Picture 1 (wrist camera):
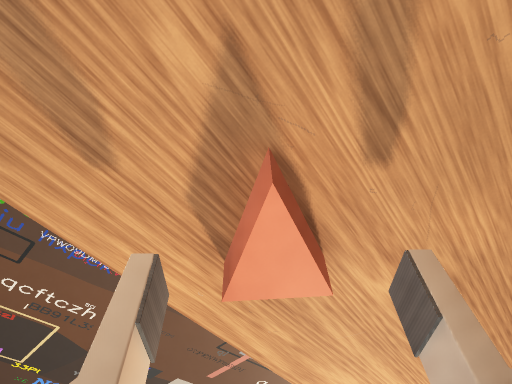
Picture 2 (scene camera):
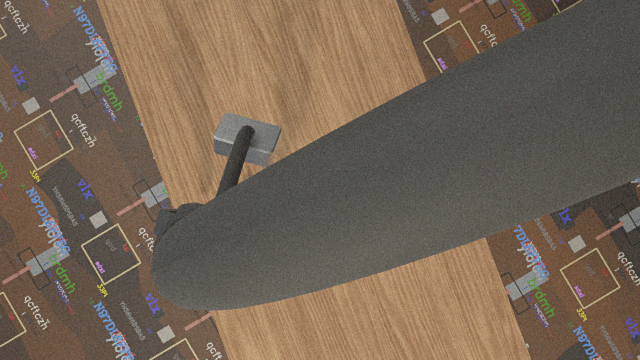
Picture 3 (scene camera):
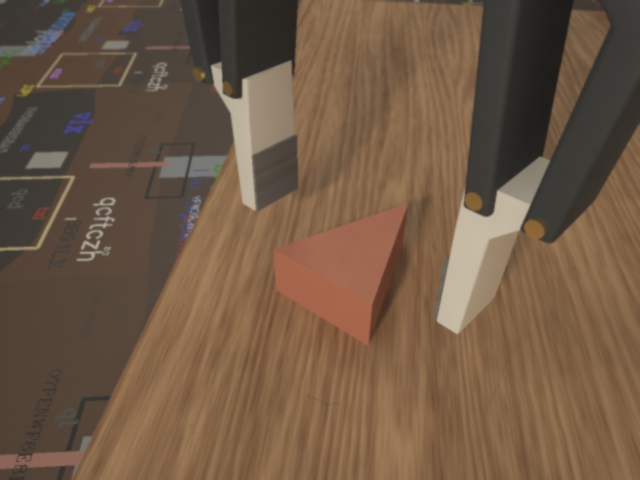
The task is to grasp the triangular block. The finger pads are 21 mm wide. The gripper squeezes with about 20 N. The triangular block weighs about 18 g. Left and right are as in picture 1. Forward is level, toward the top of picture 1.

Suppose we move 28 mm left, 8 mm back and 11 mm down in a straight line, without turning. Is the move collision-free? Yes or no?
No
